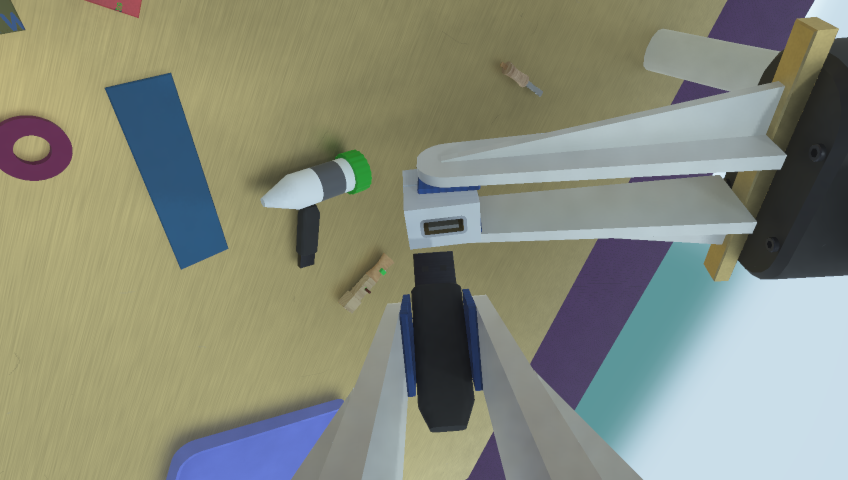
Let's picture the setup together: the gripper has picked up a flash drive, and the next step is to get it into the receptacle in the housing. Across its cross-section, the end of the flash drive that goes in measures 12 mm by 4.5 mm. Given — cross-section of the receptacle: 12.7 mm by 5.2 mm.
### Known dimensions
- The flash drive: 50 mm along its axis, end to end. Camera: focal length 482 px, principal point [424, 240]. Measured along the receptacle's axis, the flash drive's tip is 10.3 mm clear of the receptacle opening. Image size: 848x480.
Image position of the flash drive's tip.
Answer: [432, 255]
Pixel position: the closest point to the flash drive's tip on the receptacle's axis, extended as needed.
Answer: [446, 248]
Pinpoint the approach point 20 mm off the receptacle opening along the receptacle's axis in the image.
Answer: [449, 270]
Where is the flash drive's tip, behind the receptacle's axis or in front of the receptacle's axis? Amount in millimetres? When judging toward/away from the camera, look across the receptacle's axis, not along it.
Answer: behind, 2.3 mm
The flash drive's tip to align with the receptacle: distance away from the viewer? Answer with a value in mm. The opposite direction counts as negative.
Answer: -2.3
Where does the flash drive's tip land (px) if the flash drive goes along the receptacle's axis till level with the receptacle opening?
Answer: [430, 233]
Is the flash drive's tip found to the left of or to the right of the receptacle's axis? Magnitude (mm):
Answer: left, 4.3 mm
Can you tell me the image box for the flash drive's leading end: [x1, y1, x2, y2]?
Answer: [412, 250, 452, 260]
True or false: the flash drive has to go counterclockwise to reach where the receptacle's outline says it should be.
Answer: True.
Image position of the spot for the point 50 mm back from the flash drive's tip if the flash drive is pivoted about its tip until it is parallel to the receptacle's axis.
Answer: [447, 405]
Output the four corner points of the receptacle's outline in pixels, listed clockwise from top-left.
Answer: [423, 222], [463, 218], [464, 230], [424, 235]
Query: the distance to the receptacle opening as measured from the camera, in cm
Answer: 15.3 cm
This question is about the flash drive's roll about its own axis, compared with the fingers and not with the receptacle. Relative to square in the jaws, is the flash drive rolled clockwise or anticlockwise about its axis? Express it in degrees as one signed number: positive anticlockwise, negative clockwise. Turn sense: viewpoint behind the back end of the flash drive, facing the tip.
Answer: -2
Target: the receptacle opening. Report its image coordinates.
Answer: [443, 226]
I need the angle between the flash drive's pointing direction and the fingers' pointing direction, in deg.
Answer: 50°
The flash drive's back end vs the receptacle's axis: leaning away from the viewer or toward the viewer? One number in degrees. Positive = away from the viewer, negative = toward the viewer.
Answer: +17
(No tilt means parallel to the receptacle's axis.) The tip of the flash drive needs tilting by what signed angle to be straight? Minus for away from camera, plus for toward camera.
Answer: -17°
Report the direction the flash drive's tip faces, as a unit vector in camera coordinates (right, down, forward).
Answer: [-0.07, -0.84, 0.54]
